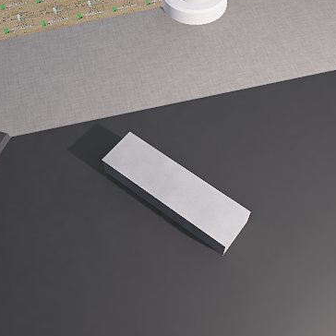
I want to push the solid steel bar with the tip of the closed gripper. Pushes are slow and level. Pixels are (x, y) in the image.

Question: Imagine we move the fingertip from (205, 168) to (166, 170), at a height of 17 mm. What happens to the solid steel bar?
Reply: It slides, and turns counterclockwise by about 15° (seen from above).
